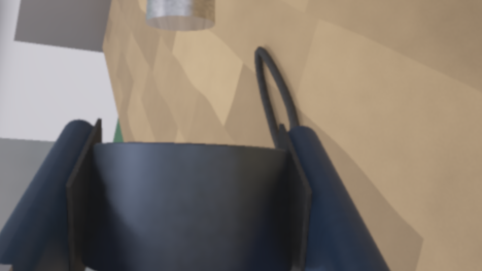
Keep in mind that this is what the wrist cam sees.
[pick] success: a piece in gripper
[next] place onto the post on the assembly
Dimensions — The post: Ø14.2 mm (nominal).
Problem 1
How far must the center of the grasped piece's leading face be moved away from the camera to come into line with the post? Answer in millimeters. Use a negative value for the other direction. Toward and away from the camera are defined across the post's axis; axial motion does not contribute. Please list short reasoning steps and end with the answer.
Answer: Leading end at (190, 148), post at (180, 23)
Gap along the axis ≈ 24.0 mm
Pushed straight on, it lands at (193, 23)
Its miss has a component of 0.6 px towards the camera
Scale that way ≈ 1.1 px/mm
Offset = 0.6 / 1.1 = 0.5 mm
So: 0.5
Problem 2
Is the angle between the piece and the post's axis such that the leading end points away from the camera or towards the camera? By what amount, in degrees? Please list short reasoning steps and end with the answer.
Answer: If it were straight, the piece would be seen about 93° from end-on
It's seen about 88° from end-on
Its rear end leans 93 - 88 = 5° towards the camera, so its leading end points away from the camera
So: 5° away
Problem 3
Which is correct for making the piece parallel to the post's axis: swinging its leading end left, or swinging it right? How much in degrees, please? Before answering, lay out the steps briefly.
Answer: Leading end at (190, 148)
10 mm back along its center line: (188, 206)
If it were straight, that would be at (188, 206)
The difference has a component of 0.3 px left
At about 5.53 px/mm, that's 0.3 / 5.53 = 0.1 mm
Its rear end leans asin(0.1 / 10) = 1° that way, so its leading end points right
So: 1° left
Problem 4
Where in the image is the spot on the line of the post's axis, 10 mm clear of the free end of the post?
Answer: (178, 73)
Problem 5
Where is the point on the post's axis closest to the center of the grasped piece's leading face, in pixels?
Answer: (175, 147)
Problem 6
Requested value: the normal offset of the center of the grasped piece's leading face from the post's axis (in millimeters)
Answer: 2.7
